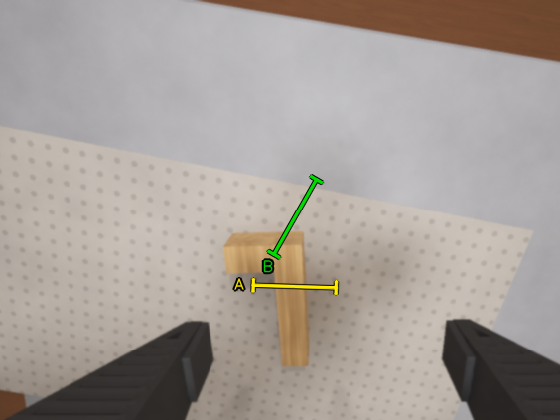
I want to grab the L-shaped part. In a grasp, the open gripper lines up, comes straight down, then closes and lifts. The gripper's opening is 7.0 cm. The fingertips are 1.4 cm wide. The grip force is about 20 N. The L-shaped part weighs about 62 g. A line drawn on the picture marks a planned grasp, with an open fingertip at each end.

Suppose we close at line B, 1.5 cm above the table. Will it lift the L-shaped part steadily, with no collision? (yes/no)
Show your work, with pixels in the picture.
Open fingertips: (273, 254) and (316, 179)
Way in: a finger hits the L-shaped part at (273, 264).
Answer: no
